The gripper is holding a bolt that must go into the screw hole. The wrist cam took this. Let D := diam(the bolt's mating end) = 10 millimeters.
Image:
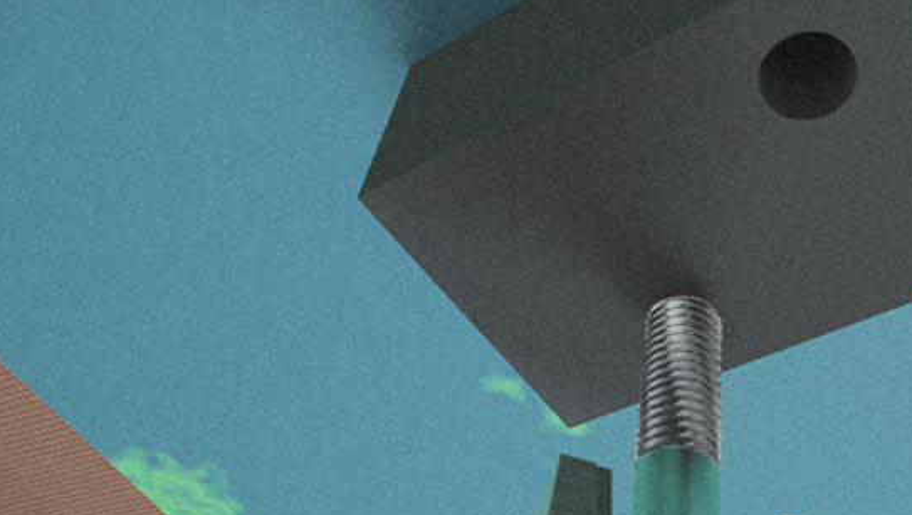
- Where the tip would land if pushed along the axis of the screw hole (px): [684, 307]

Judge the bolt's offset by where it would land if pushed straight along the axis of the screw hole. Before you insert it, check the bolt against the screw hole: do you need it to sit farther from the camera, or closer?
Closer

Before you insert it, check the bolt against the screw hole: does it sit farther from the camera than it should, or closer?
Farther
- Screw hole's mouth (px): [807, 77]

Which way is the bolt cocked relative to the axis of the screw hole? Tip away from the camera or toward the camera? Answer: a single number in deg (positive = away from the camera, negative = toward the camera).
0

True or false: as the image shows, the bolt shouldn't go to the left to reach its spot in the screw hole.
True
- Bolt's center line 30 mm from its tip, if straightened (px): [675, 503]
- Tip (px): [683, 321]
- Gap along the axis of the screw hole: 3 mm
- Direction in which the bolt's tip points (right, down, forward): [0.07, -0.72, 0.70]
